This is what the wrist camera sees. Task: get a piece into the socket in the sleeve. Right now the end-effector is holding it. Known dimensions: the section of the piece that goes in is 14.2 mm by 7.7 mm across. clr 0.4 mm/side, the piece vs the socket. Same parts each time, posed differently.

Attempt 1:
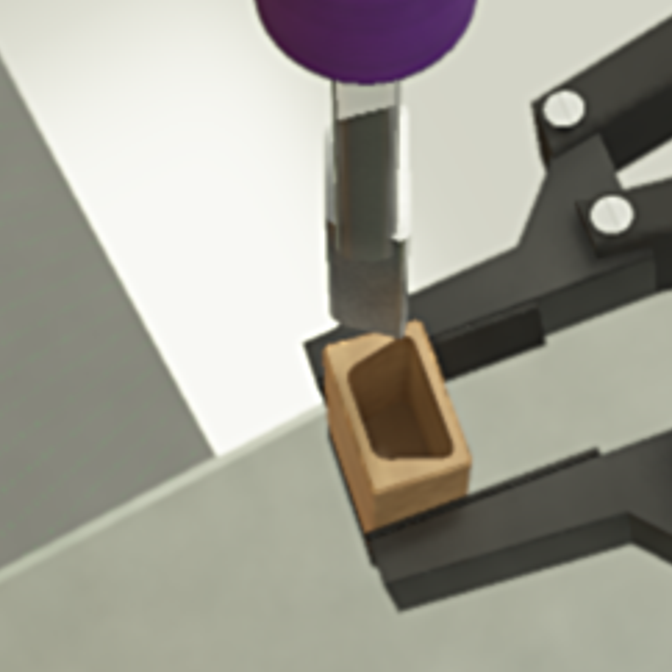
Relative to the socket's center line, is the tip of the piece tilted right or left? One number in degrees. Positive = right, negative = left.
0
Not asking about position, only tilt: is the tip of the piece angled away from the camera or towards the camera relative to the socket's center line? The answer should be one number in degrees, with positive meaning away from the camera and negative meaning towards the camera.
0
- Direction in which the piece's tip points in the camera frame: [0.00, 0.50, 0.86]

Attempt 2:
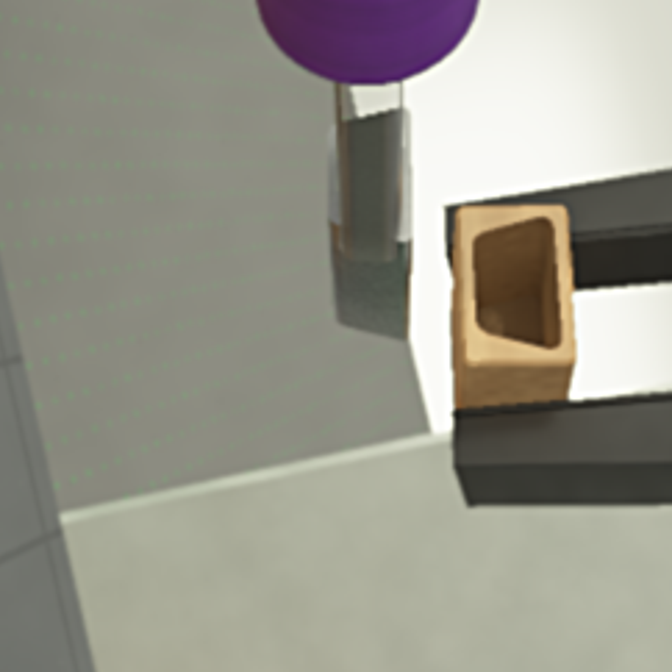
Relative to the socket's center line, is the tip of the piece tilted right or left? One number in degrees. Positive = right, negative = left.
0
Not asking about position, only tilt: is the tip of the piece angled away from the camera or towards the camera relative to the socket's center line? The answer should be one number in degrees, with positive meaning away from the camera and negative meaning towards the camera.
0
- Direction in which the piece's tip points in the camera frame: [0.01, 0.51, 0.86]

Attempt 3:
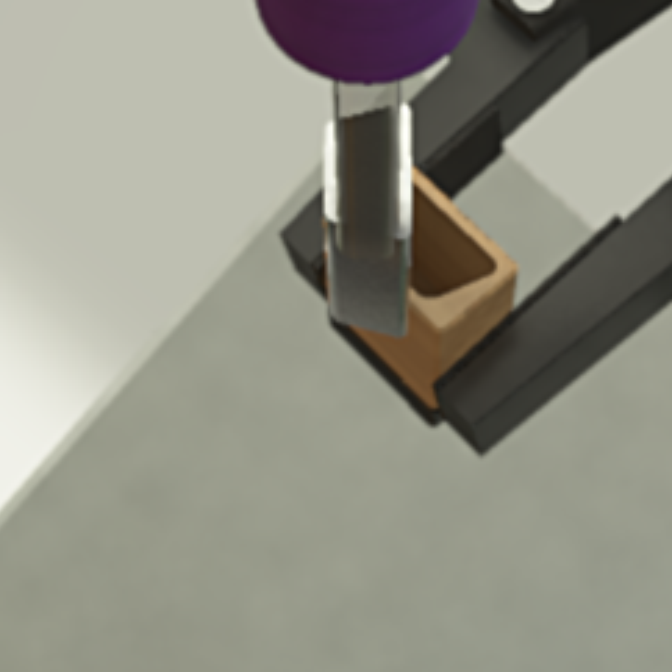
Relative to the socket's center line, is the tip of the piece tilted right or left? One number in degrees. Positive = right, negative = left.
0
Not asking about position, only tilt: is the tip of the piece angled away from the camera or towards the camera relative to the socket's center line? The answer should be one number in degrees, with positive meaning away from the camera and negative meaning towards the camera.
0
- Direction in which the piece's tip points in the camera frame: [0.00, 0.50, 0.87]

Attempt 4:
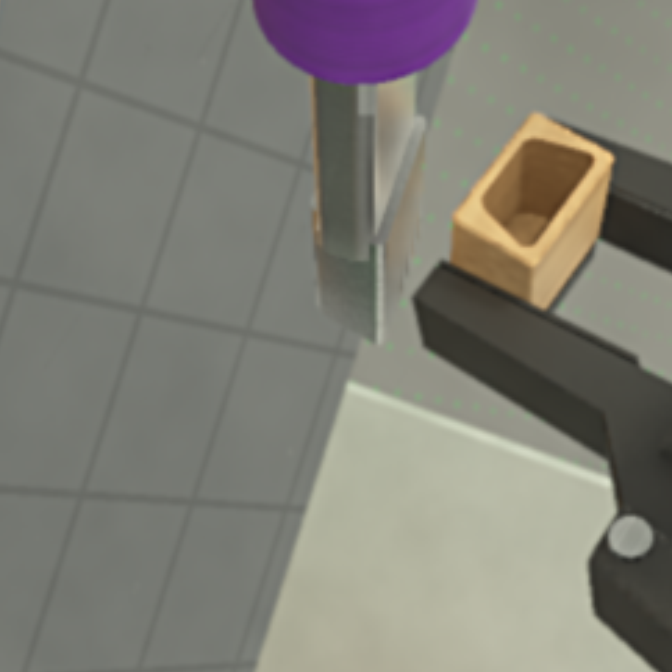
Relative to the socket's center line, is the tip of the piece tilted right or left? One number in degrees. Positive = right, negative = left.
0
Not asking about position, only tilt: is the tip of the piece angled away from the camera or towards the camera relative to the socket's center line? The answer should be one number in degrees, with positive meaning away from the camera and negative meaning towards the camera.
0
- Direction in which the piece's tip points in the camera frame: [0.00, 0.50, 0.86]

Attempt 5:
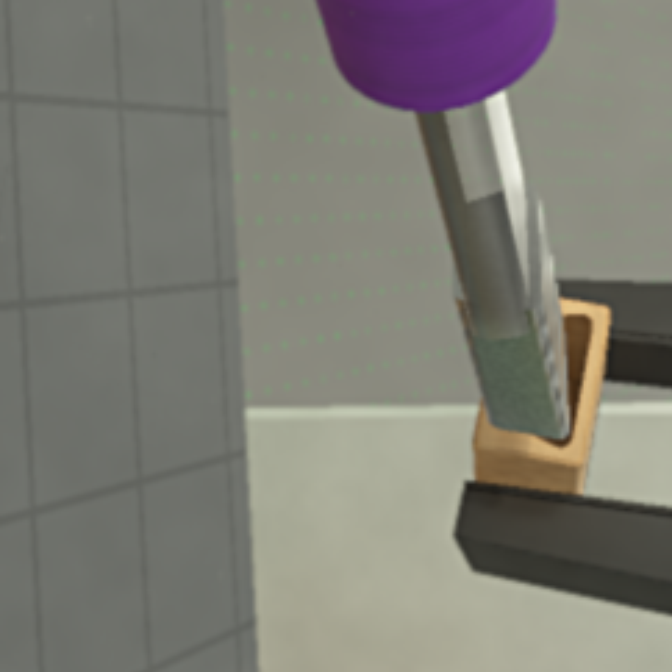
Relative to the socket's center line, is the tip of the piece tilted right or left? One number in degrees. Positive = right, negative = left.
8
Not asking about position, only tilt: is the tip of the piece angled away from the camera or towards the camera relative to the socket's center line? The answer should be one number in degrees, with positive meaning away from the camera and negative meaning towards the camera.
-11
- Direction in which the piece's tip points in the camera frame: [0.20, 0.64, 0.75]

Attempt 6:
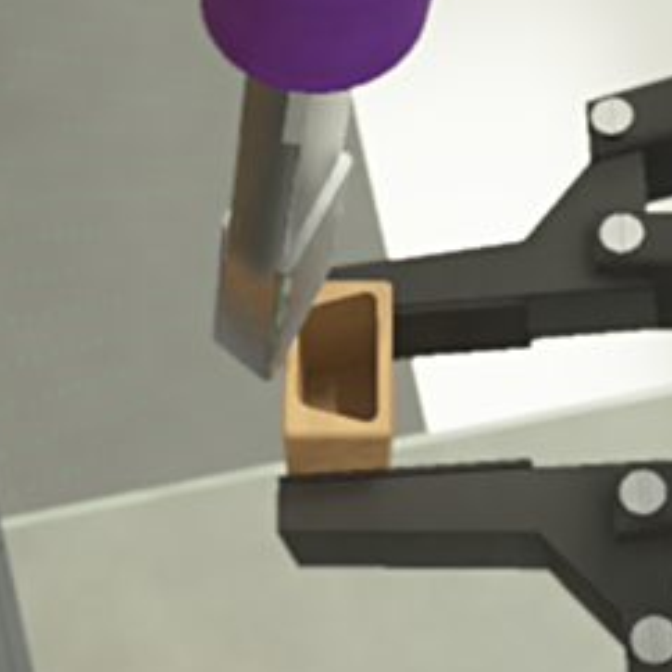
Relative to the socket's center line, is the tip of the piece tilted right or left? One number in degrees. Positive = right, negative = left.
-7
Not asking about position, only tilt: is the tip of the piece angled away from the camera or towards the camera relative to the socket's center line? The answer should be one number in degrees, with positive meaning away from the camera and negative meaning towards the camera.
-3
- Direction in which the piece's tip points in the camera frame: [-0.13, 0.55, 0.82]

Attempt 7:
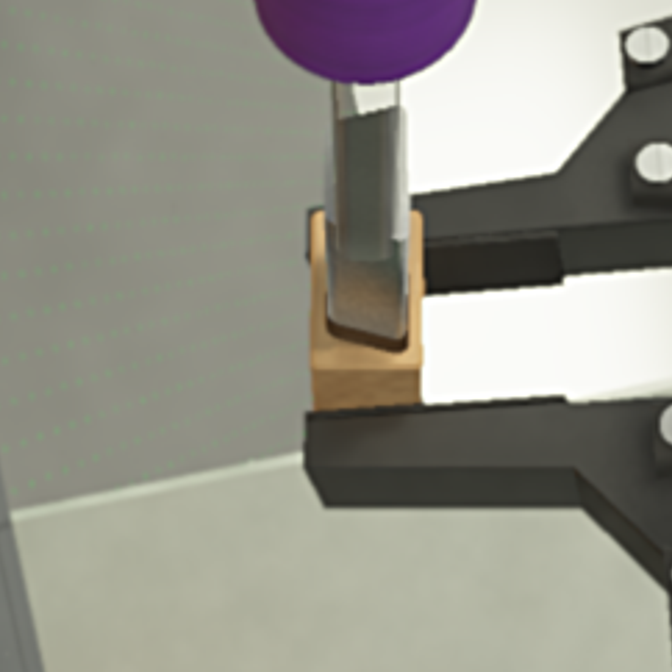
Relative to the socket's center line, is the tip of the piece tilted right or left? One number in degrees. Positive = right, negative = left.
0
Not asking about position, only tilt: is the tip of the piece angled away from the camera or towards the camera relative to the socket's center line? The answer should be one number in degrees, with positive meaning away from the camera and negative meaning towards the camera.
0
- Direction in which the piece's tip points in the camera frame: [0.00, 0.50, 0.86]

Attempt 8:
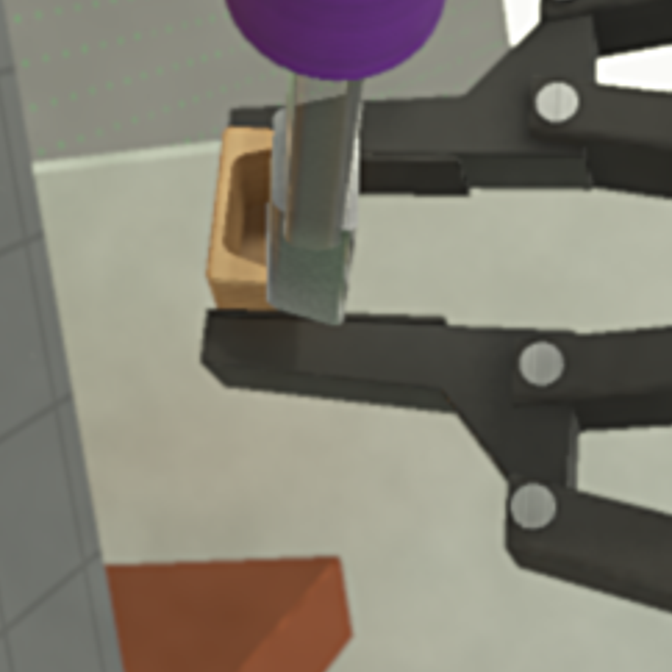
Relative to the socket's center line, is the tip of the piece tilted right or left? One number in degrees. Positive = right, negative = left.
-7
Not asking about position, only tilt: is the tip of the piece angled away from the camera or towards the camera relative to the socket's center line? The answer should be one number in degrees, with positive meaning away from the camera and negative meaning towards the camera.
-8
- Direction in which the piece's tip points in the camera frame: [-0.08, 0.48, 0.87]
